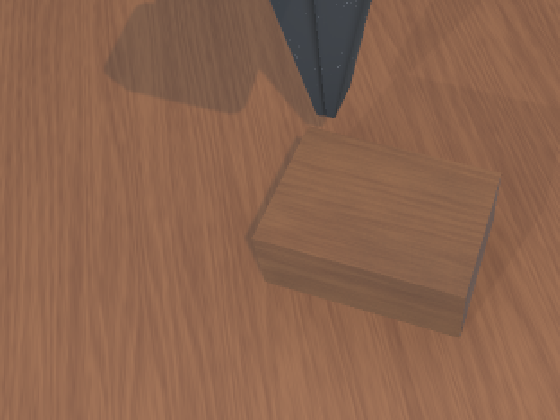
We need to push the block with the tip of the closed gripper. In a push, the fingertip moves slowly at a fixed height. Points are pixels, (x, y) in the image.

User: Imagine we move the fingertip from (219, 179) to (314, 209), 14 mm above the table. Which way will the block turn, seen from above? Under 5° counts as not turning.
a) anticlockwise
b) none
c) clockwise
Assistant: b
